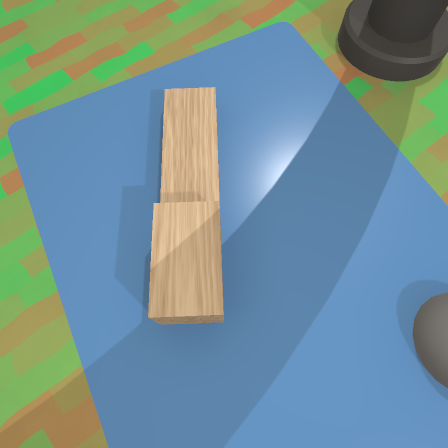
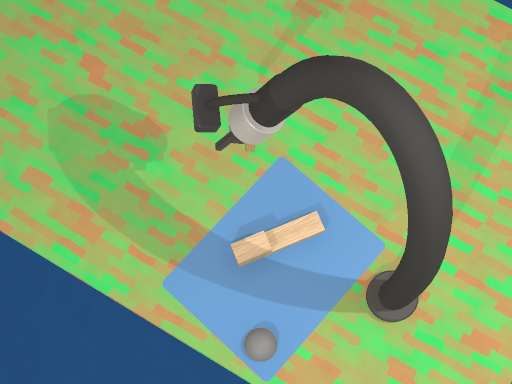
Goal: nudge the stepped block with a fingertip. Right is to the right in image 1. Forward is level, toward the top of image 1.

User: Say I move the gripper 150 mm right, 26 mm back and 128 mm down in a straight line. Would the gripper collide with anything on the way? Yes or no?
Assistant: Yes
